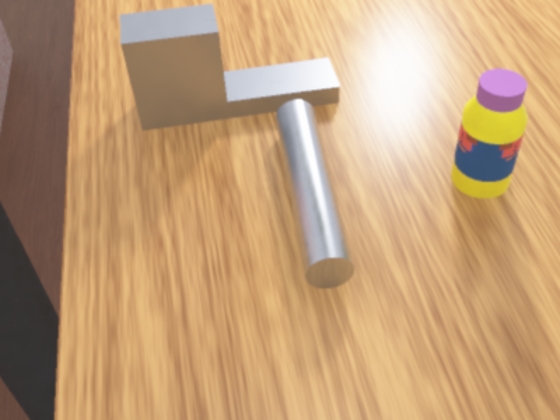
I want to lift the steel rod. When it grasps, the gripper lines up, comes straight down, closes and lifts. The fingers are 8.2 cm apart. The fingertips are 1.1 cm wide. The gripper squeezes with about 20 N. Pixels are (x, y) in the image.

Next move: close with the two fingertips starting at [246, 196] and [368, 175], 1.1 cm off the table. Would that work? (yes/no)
yes
